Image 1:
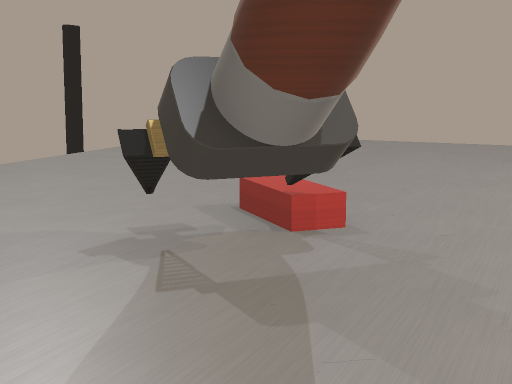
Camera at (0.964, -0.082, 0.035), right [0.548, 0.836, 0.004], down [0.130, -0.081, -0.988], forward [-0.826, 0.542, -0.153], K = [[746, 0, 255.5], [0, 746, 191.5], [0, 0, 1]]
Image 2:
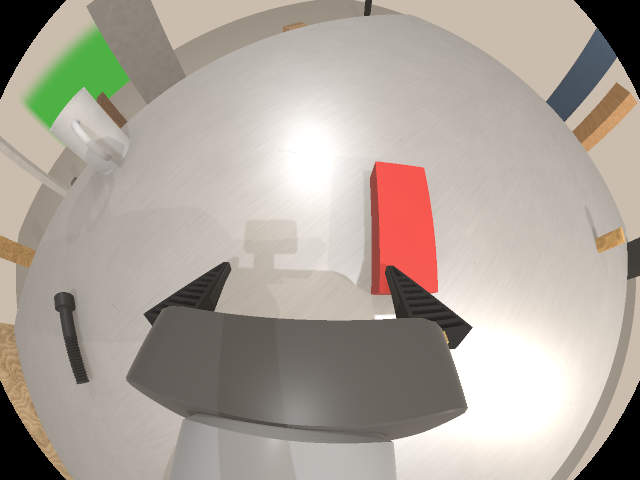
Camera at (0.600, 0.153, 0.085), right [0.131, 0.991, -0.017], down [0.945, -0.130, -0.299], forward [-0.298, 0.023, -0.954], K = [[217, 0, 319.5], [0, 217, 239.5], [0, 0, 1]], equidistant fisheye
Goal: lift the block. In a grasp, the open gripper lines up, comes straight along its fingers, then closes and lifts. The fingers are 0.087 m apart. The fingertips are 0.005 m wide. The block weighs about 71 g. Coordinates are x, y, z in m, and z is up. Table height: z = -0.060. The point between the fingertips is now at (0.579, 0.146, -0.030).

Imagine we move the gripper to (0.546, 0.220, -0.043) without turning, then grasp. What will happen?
It's held firmly, and lifts cleanly.

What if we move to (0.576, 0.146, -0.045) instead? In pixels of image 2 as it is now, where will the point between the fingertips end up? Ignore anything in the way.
(307, 269)

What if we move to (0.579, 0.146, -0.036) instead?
(306, 271)
